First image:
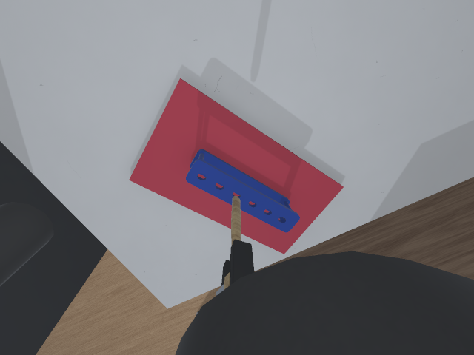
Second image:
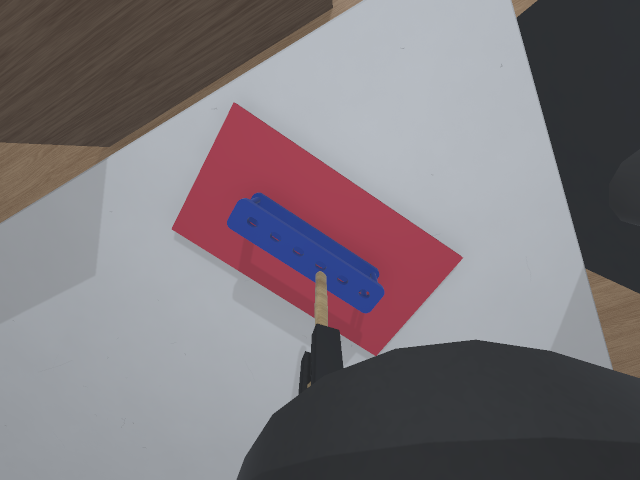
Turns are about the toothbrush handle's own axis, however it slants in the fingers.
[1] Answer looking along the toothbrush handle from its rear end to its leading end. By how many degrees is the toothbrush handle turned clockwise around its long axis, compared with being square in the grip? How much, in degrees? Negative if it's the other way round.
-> 17
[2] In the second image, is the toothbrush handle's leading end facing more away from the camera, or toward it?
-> away
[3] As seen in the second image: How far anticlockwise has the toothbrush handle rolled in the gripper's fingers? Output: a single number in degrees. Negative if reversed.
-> -17
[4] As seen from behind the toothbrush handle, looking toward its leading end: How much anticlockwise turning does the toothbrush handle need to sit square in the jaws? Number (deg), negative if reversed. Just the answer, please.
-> 17
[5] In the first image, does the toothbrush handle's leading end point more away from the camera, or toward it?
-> away
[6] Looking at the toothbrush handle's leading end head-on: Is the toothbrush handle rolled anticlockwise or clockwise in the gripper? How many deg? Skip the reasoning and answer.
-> anticlockwise, 17°
